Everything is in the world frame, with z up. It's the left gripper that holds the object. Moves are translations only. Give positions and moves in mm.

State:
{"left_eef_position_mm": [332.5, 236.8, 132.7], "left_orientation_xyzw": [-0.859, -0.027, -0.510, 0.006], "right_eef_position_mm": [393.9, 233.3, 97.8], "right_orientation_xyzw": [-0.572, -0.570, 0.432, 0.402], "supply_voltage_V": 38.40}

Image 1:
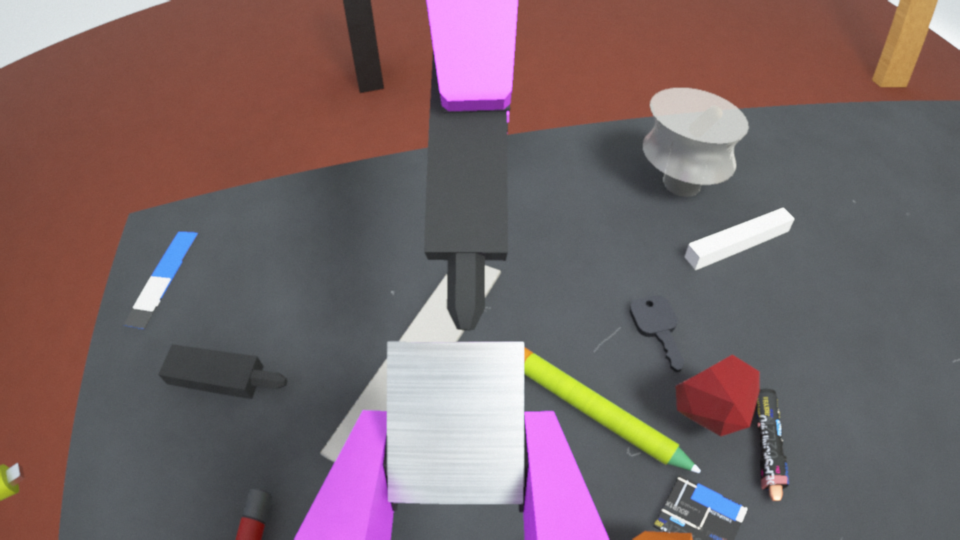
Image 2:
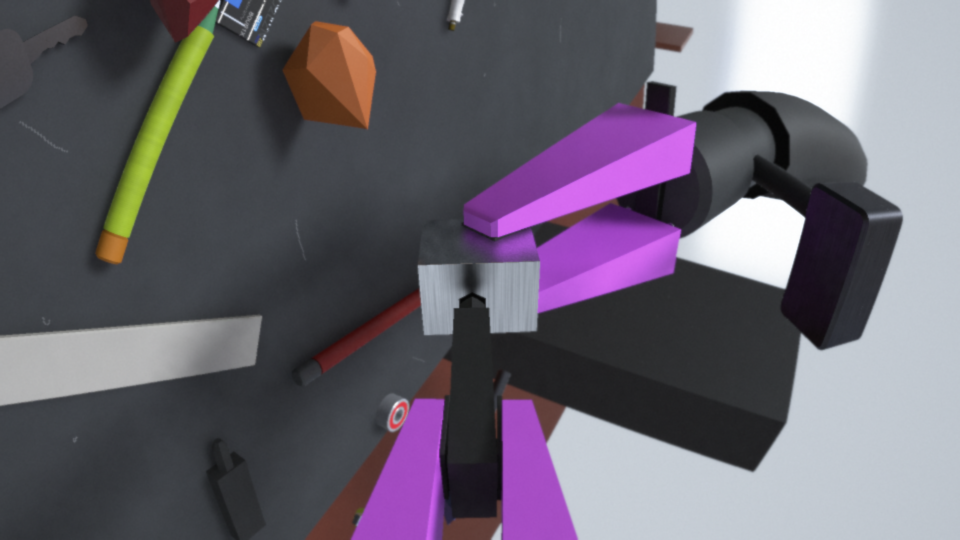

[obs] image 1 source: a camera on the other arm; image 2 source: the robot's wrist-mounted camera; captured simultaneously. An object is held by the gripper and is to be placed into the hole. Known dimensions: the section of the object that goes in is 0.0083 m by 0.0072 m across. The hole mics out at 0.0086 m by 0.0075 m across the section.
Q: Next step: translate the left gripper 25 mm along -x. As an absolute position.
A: [307.5, 236.8, 132.7]
